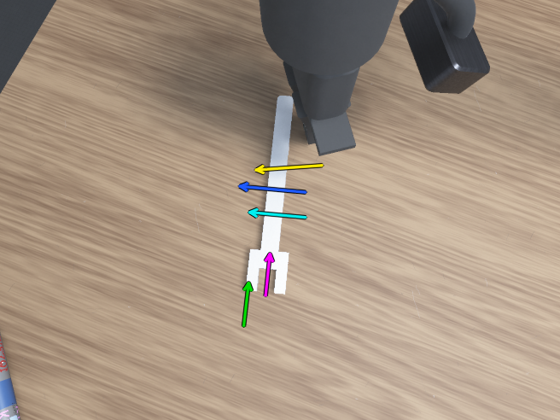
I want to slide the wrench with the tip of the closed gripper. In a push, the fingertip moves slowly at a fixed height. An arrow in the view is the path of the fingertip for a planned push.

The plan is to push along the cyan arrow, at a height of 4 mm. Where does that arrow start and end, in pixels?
From (305, 217) to (249, 212)

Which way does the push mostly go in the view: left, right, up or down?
left

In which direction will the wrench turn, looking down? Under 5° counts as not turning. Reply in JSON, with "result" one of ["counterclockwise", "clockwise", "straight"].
{"result": "clockwise"}
